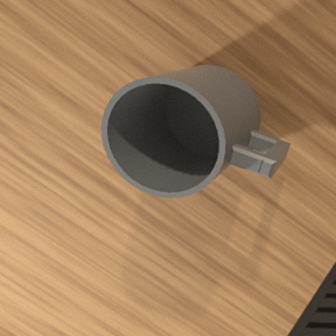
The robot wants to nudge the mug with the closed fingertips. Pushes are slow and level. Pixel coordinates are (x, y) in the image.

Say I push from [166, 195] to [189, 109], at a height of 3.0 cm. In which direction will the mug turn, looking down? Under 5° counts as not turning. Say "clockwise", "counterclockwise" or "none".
clockwise
